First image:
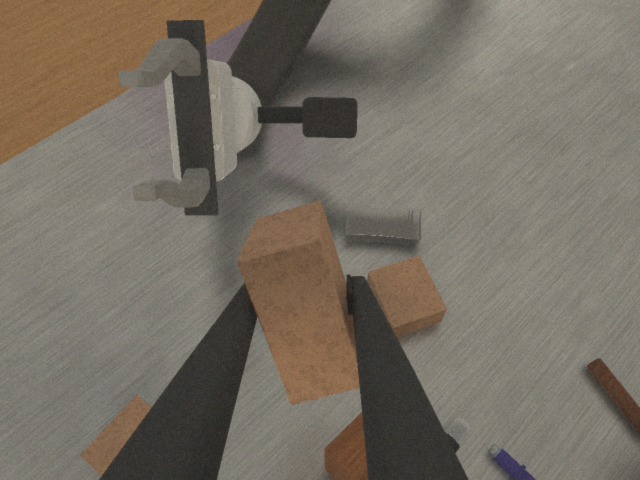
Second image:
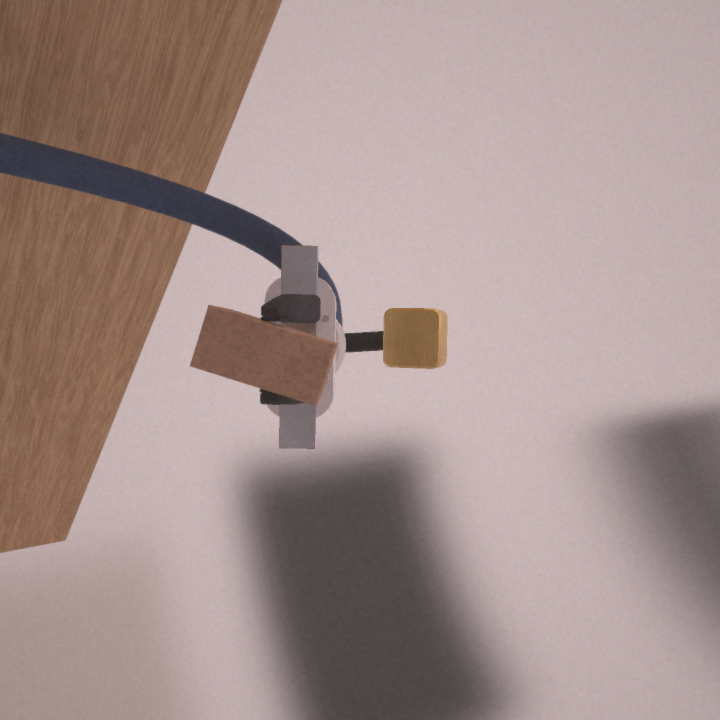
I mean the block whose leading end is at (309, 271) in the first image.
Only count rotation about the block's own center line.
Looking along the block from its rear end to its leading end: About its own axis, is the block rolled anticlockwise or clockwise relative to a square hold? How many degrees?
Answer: Anticlockwise, 17 deg
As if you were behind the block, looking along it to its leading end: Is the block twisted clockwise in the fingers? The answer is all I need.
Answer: No
